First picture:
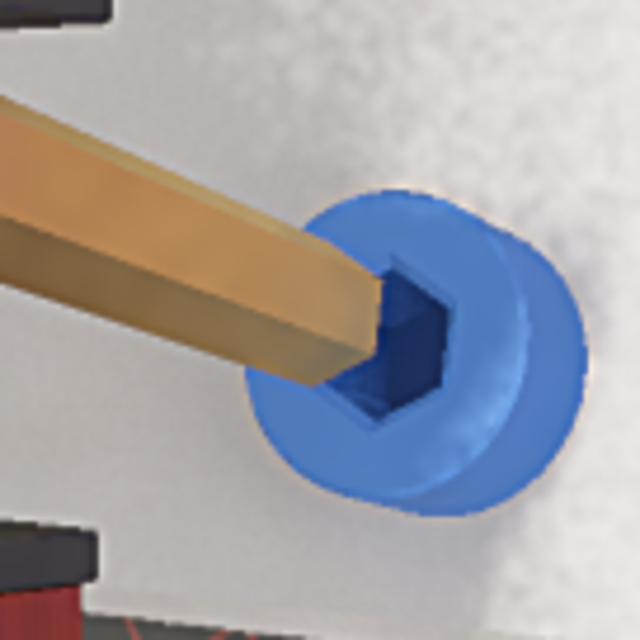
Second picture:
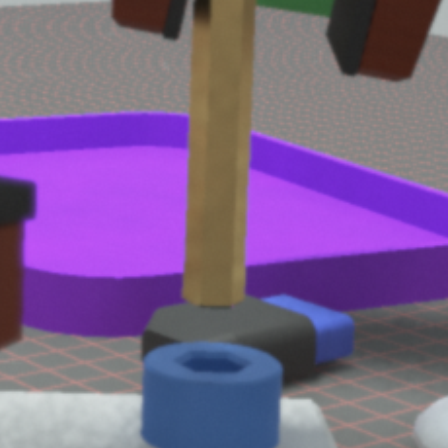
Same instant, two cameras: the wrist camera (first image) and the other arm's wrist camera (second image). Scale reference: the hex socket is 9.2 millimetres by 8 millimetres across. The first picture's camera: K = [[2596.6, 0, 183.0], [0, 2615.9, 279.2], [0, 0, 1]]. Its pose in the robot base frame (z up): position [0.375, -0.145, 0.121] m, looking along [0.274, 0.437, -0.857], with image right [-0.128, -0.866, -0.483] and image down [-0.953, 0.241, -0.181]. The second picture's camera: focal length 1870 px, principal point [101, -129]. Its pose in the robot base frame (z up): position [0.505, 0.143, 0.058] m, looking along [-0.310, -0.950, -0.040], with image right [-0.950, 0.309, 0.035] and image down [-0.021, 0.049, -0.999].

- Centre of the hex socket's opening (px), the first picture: [379, 342]
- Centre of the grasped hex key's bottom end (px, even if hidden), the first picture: [324, 316]
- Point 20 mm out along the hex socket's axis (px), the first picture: [220, 280]
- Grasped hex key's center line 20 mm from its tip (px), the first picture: [149, 248]
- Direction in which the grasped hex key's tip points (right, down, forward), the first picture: [0.48, 0.18, 0.86]
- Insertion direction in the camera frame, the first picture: [0.48, 0.18, 0.86]
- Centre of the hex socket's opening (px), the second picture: [212, 361]
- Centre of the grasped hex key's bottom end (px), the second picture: [213, 301]
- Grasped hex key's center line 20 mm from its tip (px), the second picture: [218, 153]
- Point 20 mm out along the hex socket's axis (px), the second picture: [218, 213]
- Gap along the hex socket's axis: 8 mm
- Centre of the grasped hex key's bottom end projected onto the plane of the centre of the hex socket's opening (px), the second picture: [210, 361]
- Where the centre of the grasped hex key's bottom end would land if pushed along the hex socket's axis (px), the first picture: [383, 339]
